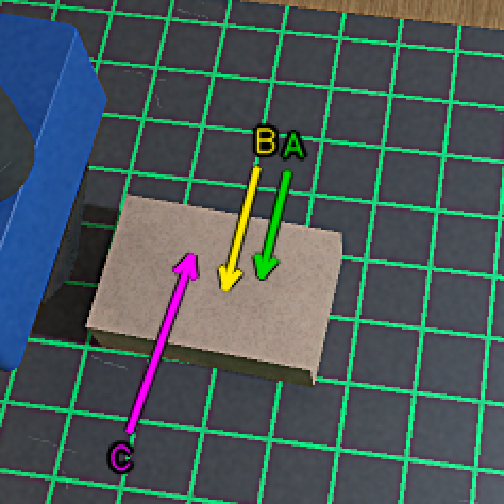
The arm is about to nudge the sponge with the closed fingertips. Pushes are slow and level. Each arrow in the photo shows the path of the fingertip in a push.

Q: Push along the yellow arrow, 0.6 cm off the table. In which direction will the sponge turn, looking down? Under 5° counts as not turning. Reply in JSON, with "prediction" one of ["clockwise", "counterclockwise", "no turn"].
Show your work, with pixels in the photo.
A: The push goes from [256, 169] to [226, 287].
In the photo, it goes mostly down.
The center of mass is at [219, 290]. Projected to the push's height, it's at [222, 296].
The push's line passes through the center of mass.
Pushing down, through the center of mass, slides it with almost no turn.
Answer: {"prediction": "no turn"}
